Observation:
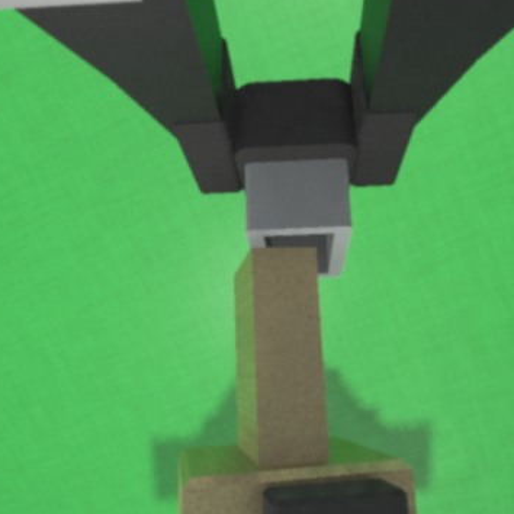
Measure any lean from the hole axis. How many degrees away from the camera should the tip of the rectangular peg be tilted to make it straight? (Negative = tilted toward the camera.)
5.0°
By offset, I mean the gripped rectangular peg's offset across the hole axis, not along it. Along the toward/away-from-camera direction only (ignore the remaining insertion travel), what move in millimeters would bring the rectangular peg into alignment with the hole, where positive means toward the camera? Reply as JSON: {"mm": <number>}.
{"mm": -2.0}
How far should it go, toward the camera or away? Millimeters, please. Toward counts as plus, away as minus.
-2.0 mm
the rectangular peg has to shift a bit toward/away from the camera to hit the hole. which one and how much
away, 2.0 mm
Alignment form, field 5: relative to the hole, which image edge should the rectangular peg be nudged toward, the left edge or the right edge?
Right edge
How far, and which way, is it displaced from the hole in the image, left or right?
4.6 mm left
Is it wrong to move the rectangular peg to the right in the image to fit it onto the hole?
No
